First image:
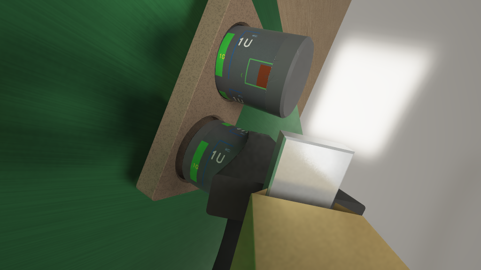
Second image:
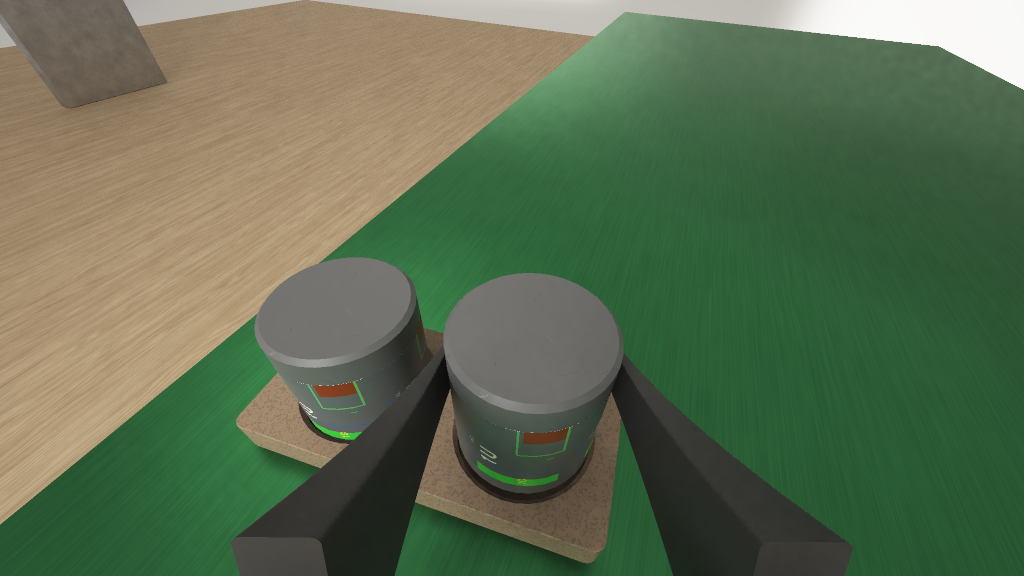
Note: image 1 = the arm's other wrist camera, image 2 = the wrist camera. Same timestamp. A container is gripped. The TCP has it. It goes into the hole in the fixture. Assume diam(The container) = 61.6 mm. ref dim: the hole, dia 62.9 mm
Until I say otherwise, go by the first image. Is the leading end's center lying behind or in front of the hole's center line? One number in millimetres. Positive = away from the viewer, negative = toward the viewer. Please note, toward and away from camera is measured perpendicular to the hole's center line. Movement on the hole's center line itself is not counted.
-0.3
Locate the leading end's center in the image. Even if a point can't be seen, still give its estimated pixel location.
[206, 150]
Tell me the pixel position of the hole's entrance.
[204, 149]
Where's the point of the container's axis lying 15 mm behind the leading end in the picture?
[220, 157]
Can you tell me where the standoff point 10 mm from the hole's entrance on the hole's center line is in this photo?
[213, 153]
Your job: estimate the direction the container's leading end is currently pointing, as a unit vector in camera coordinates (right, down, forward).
[-0.85, -0.37, 0.37]
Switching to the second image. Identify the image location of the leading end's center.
[524, 424]
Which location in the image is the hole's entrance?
[524, 426]
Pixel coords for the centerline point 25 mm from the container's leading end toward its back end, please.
[527, 395]
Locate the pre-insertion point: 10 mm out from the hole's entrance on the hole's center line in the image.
[525, 416]
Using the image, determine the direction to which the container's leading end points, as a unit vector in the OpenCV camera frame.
[-0.04, 0.72, 0.70]
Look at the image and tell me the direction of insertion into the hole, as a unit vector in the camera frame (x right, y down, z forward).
[-0.04, 0.72, 0.70]
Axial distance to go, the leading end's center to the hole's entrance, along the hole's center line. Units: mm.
3.0 mm
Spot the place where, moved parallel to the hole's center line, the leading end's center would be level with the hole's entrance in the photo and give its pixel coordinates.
[524, 427]
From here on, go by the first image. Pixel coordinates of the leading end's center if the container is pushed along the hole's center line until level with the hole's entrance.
[204, 149]
